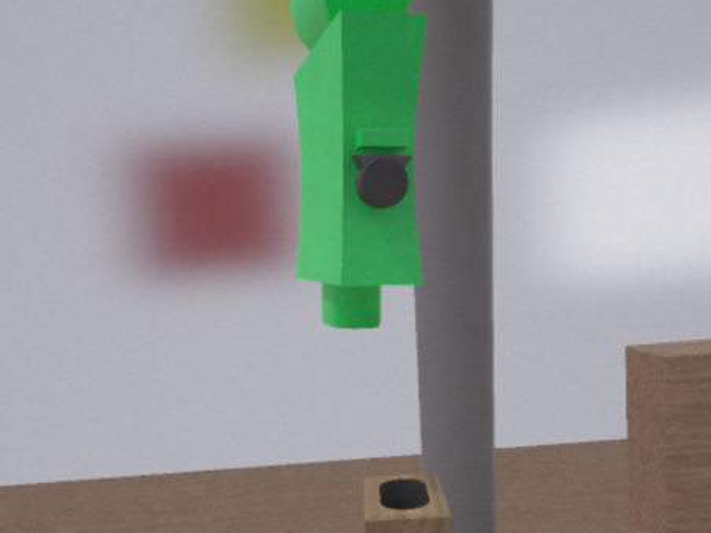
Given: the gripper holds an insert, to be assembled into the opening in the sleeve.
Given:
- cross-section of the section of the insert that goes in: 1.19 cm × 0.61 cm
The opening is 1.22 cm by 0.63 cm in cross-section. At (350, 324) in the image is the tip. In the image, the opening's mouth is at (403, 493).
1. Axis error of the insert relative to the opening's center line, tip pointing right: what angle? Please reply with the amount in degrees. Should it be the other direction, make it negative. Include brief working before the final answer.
Tip at (350, 324)
30 mm back along its center line: (350, 72)
If it were straight, that would be at (332, 72)
The difference has a component of 18.4 px right
At about 8.43 px/mm, that's 18.4 / 8.43 = 2.2 mm
Its back end leans asin(2.2 / 30) = 4° that way, so its tip points left
=> -4
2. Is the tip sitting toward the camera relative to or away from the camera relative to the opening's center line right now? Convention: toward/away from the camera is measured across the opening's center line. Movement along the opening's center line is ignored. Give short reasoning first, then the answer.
Tip at (350, 324), opening at (403, 493)
Gap along the axis ≈ 22.4 mm
Pushed straight in, it lands at (362, 492)
Its miss has a component of 3.1 px away from the camera
Scale that way ≈ 2.54 px/mm
Offset = 3.1 / 2.54 = 1.2 mm
=> Away
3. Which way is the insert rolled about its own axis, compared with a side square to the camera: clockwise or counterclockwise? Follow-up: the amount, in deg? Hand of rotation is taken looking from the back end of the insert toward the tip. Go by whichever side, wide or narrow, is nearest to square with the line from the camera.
14° counterclockwise
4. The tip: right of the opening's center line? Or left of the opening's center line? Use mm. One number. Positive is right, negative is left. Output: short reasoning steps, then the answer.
Tip at (350, 324), opening at (403, 493)
Gap along the axis ≈ 22.4 mm
Pushed straight in, it lands at (362, 492)
Its miss has a component of 40.7 px left
Scale that way ≈ 7.6 px/mm
Offset = 40.7 / 7.6 = 5.4 mm
=> -5.4
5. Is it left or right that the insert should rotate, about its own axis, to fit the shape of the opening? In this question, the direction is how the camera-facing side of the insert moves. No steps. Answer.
Left
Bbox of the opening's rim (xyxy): [379, 478, 429, 509]
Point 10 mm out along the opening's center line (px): (399, 419)
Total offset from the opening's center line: 5.5 mm
